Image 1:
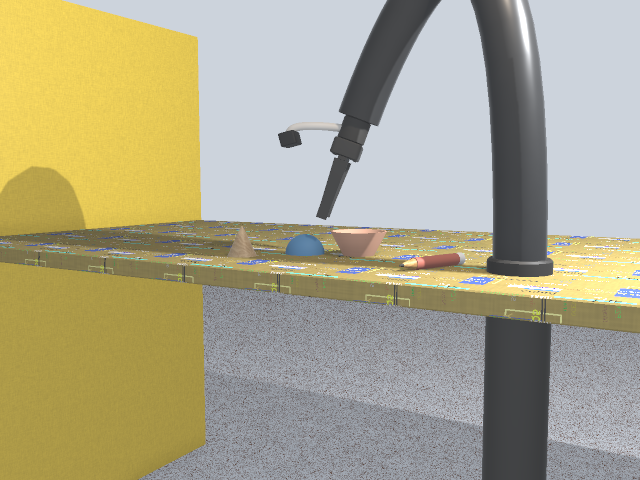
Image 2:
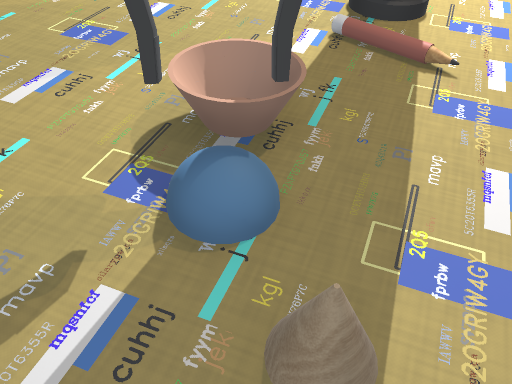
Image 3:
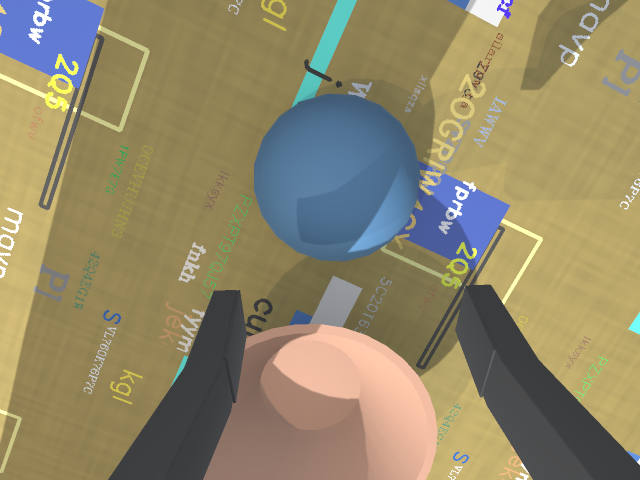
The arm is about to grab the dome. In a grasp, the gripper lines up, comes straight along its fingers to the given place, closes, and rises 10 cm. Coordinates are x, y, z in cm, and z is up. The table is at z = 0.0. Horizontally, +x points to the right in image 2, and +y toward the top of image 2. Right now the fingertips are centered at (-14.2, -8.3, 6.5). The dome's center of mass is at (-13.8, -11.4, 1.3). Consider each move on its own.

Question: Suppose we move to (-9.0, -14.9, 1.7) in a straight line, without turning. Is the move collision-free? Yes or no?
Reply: No

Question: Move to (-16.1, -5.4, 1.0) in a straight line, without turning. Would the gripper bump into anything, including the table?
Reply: Yes

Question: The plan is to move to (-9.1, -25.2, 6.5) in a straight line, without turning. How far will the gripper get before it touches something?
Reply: All the way
